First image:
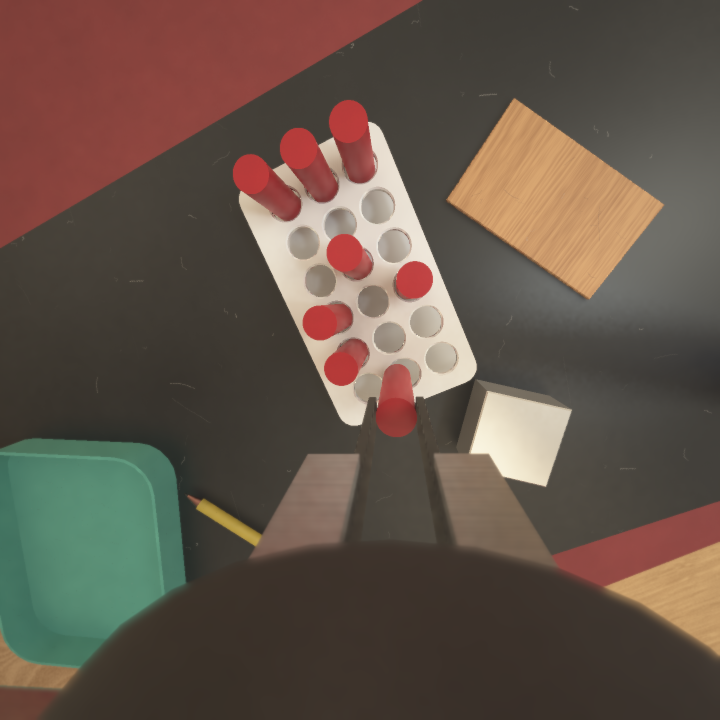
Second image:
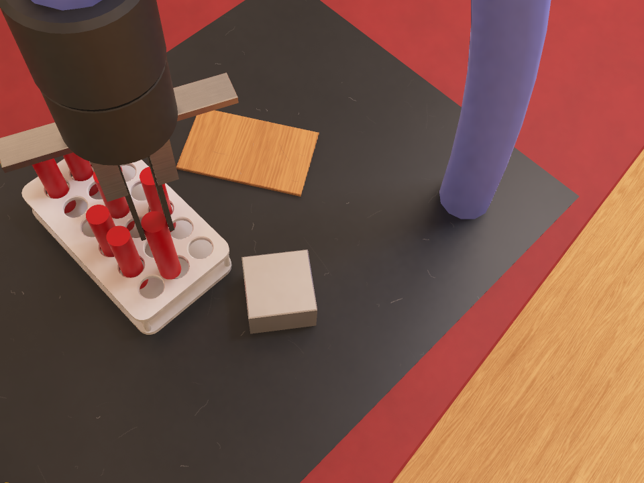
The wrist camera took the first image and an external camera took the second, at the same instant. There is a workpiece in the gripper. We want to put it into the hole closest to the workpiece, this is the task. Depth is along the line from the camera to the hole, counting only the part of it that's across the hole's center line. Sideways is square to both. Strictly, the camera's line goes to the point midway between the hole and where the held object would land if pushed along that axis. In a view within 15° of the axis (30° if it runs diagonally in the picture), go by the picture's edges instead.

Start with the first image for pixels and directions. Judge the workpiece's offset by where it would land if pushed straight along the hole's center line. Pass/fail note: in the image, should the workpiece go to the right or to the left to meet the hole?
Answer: To the right
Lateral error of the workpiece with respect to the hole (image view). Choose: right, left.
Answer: Left
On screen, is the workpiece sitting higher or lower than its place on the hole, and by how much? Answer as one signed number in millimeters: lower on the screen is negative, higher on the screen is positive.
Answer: -2 mm
